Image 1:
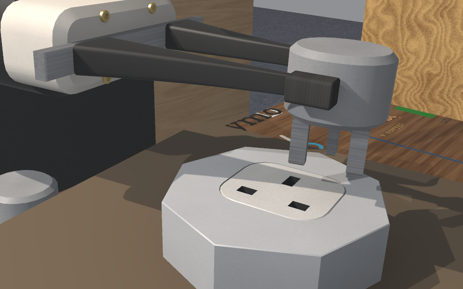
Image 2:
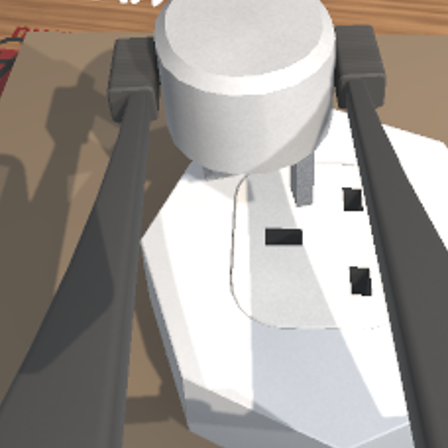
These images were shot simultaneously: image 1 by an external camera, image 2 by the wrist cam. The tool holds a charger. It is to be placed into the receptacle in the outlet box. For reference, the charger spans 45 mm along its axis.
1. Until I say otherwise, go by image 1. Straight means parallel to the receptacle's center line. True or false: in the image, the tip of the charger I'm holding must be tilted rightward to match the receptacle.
True
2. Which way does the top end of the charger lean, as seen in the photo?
Right
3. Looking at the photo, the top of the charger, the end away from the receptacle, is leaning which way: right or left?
right
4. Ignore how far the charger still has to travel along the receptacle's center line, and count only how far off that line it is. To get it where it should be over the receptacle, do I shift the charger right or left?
left
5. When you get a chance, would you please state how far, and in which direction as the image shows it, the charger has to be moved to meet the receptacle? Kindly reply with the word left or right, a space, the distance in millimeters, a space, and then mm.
left 16.7 mm
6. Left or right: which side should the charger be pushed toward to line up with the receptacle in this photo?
left
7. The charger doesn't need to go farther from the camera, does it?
No, it doesn't.
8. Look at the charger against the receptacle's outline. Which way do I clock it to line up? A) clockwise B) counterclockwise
A
